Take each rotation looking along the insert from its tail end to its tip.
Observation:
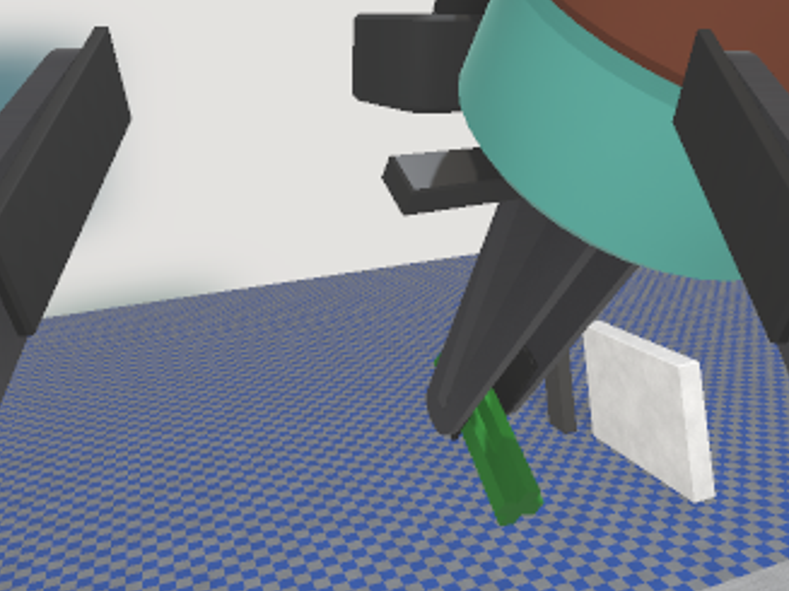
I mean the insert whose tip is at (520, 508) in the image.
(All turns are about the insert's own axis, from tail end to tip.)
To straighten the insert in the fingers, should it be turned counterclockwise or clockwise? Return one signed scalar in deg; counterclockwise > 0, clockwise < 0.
-16
